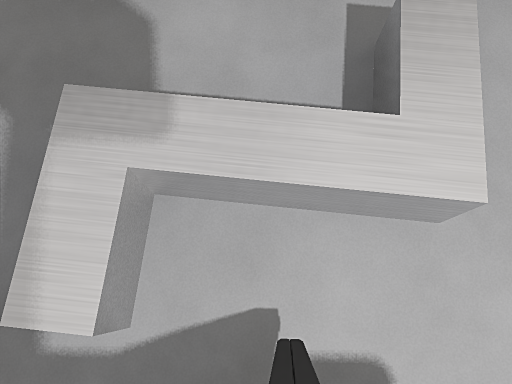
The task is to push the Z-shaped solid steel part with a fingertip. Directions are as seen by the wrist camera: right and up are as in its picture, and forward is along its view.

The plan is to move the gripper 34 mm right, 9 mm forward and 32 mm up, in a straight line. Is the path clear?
Yes

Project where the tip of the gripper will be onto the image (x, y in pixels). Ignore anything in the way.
[388, 234]
